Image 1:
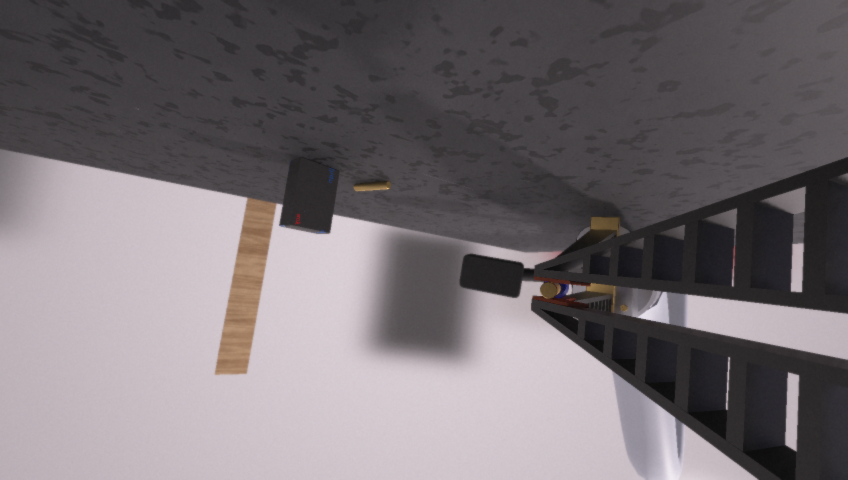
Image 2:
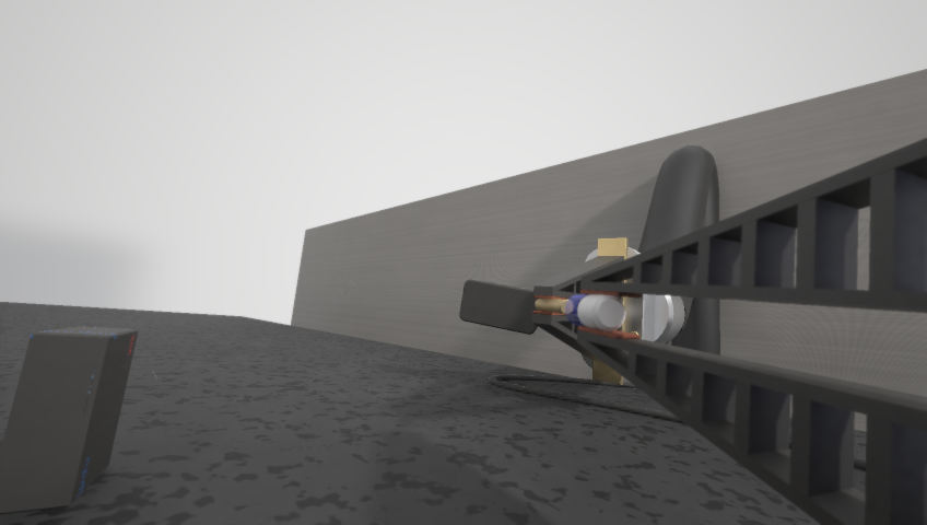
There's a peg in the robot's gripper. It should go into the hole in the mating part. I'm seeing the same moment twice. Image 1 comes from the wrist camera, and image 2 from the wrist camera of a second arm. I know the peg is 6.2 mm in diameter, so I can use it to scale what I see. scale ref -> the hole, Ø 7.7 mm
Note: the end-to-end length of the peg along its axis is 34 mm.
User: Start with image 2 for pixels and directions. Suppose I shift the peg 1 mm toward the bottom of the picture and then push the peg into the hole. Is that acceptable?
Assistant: Yes. It's already straight, so go ahead.
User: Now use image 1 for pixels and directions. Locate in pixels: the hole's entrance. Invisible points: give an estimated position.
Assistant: (555, 286)
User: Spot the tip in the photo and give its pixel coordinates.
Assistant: (553, 287)
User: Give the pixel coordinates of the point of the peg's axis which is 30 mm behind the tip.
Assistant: (549, 289)
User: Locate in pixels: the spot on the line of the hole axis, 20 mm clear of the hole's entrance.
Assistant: (553, 287)
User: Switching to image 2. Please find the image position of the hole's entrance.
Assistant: (579, 309)
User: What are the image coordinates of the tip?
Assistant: (566, 307)
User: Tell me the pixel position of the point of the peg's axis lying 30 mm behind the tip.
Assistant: (542, 304)
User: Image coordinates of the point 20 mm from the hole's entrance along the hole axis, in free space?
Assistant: (559, 307)
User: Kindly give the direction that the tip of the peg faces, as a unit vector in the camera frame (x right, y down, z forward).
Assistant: [0.14, -0.08, -0.99]
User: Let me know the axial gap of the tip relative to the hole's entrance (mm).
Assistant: 11 mm
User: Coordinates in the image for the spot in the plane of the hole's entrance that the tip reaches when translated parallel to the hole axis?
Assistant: (578, 308)
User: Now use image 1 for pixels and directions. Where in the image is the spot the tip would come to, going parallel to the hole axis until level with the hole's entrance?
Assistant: (554, 287)
